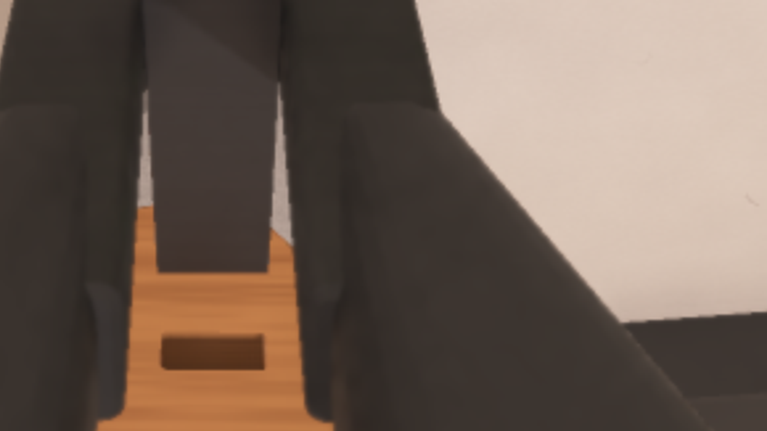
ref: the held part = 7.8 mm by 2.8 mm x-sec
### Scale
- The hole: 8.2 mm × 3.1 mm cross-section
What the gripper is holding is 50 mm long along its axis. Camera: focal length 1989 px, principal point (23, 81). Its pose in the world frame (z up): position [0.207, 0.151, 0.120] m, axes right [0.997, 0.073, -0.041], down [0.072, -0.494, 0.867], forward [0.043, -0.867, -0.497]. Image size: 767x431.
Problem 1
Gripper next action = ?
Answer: It's lined up and straight, so guide it straight in.

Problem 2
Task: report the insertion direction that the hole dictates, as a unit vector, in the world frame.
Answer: [0.16, -0.99, 0.00]

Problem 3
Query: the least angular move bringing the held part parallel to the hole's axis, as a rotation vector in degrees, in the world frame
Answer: [0, 0, 0]

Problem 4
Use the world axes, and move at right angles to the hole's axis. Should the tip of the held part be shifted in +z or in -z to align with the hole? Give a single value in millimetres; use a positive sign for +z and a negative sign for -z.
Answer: 0.0
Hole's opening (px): (213, 351)
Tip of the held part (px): (212, 256)
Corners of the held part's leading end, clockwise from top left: (157, 238), (267, 238), (268, 273), (156, 273)
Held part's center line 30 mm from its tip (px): (212, 34)
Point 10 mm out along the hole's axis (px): (212, 299)
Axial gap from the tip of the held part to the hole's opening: 17.6 mm
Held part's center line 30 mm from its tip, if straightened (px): (211, 36)
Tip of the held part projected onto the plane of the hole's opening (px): (213, 351)
